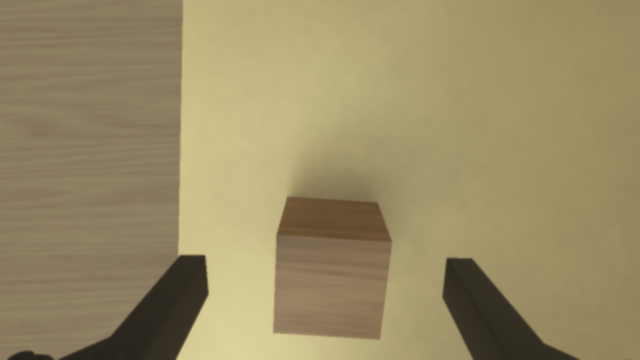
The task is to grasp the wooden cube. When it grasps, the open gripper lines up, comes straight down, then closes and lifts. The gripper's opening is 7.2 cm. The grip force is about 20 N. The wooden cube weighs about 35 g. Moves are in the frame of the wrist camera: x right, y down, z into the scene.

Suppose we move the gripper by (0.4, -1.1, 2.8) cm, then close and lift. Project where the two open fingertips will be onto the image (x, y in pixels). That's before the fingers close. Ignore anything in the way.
(238, 227) and (430, 229)

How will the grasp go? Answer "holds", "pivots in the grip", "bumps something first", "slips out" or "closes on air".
holds

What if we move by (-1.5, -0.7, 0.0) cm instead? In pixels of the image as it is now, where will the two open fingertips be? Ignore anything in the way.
(158, 254) and (394, 256)

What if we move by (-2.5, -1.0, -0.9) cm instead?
(107, 246) and (363, 249)

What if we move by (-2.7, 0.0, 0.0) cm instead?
(120, 275) and (355, 278)

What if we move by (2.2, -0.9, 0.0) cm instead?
(281, 246) and (518, 249)

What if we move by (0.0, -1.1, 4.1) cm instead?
(236, 225) and (412, 227)

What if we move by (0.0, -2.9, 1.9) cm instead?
(222, 181) and (426, 183)
